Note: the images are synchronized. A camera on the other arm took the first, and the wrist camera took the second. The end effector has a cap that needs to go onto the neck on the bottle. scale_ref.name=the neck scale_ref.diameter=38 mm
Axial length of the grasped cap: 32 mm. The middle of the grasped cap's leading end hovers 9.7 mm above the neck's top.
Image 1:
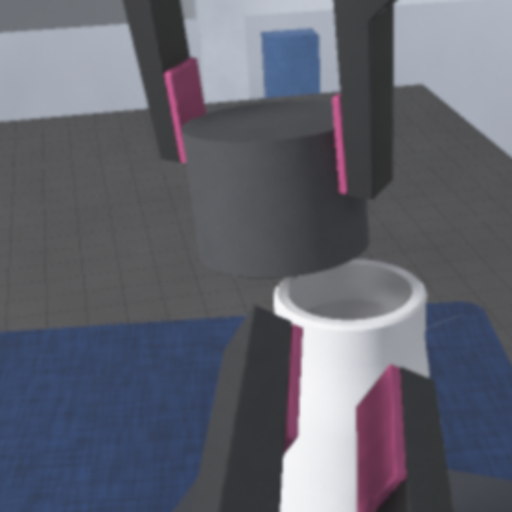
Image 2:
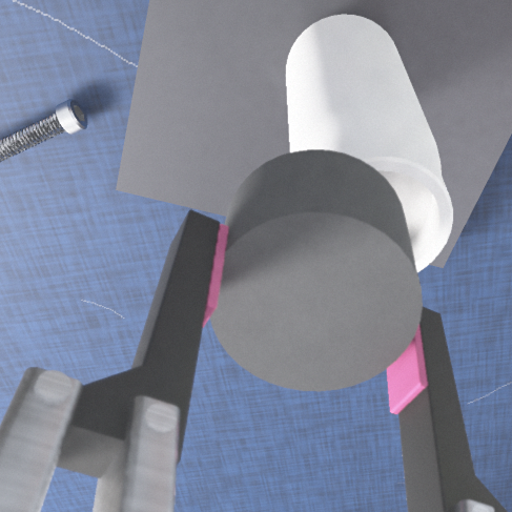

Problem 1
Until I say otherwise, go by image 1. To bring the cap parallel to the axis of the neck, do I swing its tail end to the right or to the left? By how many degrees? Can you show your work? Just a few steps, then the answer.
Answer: Leading end at (284, 247)
30 mm back along its center line: (272, 126)
If it were straight, that would be at (279, 129)
The difference has a component of 7.1 px to the left
At about 4.27 px/mm, that's 7.1 / 4.27 = 1.7 mm
Its tail end leans asin(1.7 / 30) = 3° that way, so its leading end points to the right
So: Right, 3 degrees
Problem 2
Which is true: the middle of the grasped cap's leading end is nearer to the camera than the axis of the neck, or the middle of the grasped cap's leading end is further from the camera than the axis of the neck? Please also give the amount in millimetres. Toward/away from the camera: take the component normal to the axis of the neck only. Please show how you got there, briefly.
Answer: Image 1: leading end at (284, 247), neck at (350, 290)
Image 2: leading end at (316, 233), neck at (378, 226)
Let g be the gap along the axis, d the offset away from image 1's camera, and s the offset to the right in image 1
s ≈ -15.9 mm
In image 1 it looks 10.8 mm out along the axis: 0.89 g + 0.45 d + 0.02 s = 10.8
In image 2 it looks -1.6 mm out along the axis: 0.55 g - 0.82 d + 0.17 s = -1.6
Solving: g = 9.8 mm, d = 5.3 mm
So: Further, 5.3 mm
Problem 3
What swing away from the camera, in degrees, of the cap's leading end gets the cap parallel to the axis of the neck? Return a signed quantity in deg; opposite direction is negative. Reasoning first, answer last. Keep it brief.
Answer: If it were straight, the cap would be seen about 66° from end-on
It's seen about 71° from end-on
Its tail end leans 71 - 66 = 5° further from the camera, so its leading end points nearer to the camera
So: 5
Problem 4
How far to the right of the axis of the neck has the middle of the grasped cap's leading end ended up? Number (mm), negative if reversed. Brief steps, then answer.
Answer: Leading end at (284, 247), neck at (350, 290)
Gap along the axis ≈ 9.7 mm
Pushed straight on, it lands at (286, 282)
Its miss has a component of 63.2 px to the left
Scale that way ≈ 3.97 px/mm
Offset = 63.2 / 3.97 = 15.9 mm
So: -15.9
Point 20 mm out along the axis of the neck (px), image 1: (349, 215)
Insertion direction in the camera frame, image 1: [0.01, 0.85, 0.52]
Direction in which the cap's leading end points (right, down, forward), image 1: [0.07, 0.89, 0.44]
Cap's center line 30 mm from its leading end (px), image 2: (315, 304)
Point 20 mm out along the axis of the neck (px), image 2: (388, 273)
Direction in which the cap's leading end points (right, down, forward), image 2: [0.00, -0.53, 0.85]
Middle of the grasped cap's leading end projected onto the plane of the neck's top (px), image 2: (313, 212)
